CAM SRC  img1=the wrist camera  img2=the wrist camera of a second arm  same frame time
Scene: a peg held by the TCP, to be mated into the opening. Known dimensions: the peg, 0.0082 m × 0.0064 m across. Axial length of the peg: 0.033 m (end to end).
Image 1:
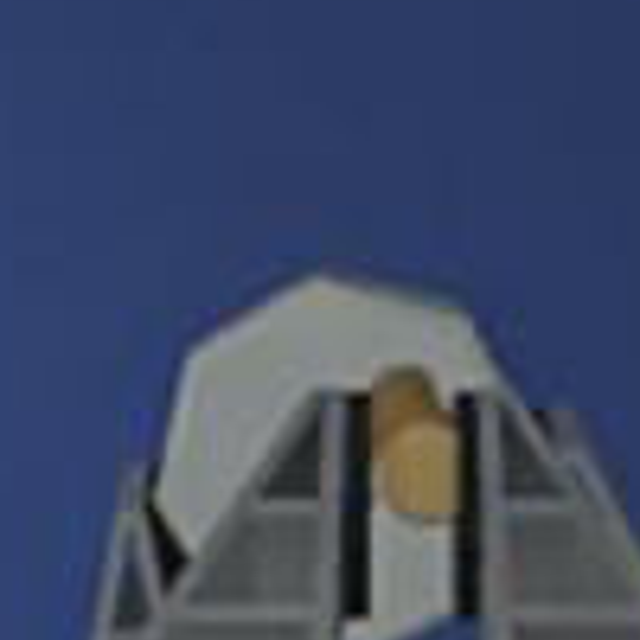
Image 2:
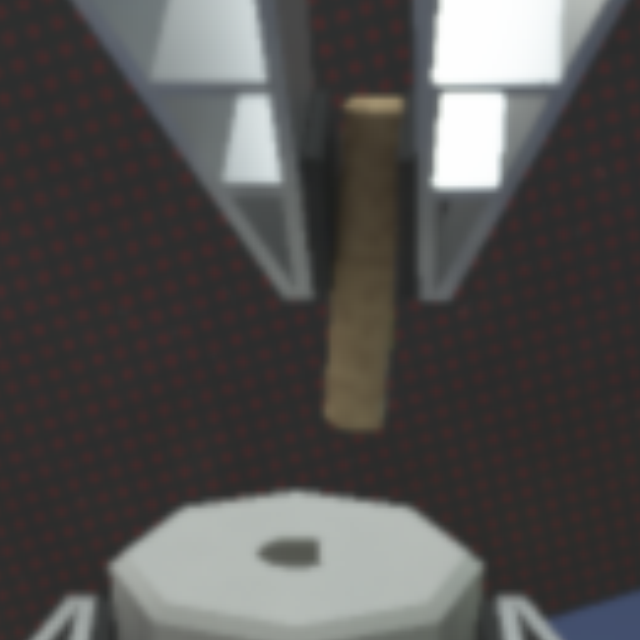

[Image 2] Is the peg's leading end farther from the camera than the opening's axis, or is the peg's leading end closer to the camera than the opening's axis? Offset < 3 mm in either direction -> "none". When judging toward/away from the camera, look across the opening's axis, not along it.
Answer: Farther
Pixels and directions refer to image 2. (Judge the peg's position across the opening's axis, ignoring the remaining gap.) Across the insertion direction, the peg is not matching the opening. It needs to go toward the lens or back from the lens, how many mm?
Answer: Toward the lens, 8.9 mm.
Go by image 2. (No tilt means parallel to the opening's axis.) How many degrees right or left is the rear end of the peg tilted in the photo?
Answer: 2.9° right.
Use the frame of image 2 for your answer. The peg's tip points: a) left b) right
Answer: a
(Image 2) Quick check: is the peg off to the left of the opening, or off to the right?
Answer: It's off to the right.
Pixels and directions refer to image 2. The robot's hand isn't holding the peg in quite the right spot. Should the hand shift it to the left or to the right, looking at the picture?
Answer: It should shift it to the left.
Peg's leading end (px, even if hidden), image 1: (404,405)
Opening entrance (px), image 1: (346,476)
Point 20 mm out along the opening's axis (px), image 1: (341,521)
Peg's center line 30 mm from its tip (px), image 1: (426,468)
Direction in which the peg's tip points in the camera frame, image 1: [-0.05, -0.23, 0.97]
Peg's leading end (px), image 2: (361,421)
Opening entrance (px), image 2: (296,551)
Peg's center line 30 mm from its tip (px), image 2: (383,135)
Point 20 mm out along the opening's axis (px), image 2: (296,372)
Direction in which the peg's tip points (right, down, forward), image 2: [-0.05, 0.87, 0.48]
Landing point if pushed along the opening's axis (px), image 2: (359,522)
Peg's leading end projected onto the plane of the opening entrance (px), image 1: (403,385)
